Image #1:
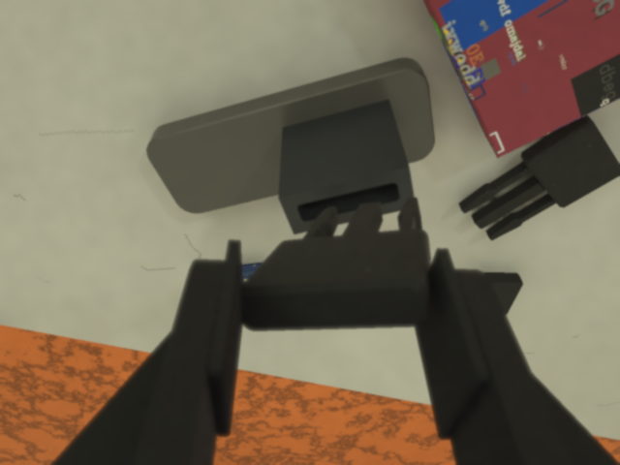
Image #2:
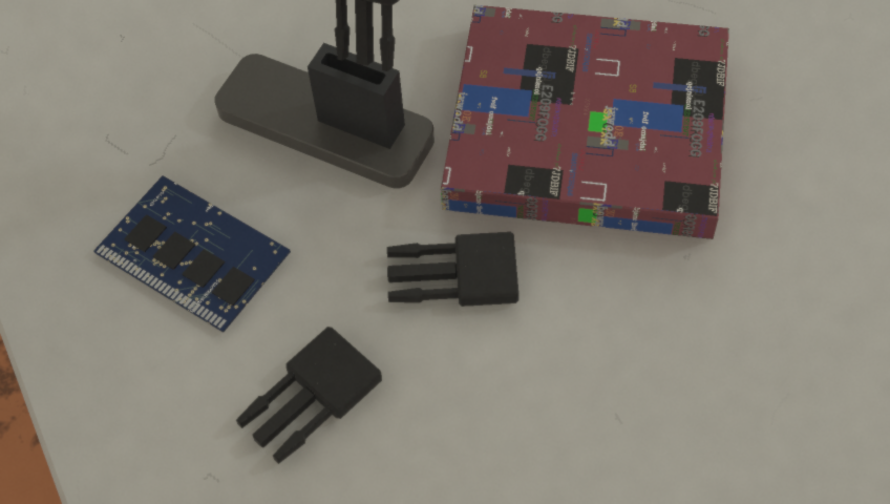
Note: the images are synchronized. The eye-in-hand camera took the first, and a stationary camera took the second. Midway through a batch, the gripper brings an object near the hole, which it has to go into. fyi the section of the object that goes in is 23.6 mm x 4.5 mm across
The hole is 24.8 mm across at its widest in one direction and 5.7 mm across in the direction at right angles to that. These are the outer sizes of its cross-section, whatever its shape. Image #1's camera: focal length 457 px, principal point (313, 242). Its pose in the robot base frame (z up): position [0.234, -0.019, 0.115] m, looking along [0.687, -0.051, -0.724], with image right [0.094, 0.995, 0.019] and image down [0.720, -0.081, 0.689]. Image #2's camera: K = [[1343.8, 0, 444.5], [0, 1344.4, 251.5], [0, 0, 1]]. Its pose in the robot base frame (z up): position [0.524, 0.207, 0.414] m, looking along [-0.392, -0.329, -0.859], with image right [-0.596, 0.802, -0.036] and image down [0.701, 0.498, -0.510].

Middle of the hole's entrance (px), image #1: (348, 202)
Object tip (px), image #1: (371, 211)
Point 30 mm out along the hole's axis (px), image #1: (359, 298)
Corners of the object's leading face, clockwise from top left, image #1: (326, 207), (417, 197), (419, 216), (329, 224)
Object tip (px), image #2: (365, 63)
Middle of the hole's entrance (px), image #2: (353, 68)
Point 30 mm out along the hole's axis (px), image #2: (344, 14)
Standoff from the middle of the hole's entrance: 6 mm
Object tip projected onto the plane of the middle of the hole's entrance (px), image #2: (366, 72)
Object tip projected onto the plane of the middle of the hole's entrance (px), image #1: (369, 196)
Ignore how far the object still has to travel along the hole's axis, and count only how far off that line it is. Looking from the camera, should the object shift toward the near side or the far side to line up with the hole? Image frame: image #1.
Far side
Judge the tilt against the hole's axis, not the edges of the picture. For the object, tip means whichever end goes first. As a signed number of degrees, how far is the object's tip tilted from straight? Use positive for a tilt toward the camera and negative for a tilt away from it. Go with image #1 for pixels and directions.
-25°
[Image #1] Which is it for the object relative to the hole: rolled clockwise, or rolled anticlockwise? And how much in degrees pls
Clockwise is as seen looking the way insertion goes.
2 deg clockwise
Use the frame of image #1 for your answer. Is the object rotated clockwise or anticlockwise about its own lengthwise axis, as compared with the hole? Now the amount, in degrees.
2 deg clockwise
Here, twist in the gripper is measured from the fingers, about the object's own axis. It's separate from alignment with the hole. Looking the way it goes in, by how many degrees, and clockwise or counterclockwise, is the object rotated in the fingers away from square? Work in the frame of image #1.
It's rotated 14° counterclockwise away from square.
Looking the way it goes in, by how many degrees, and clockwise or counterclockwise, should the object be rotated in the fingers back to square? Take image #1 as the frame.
It should be rotated 14° clockwise back to square.
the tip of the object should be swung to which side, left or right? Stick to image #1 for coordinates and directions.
left
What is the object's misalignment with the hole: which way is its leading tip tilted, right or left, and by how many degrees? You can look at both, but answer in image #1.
Right, 12 degrees
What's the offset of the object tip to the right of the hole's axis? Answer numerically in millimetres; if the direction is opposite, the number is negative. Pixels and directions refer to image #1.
+5
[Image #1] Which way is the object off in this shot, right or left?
It's off to the right.
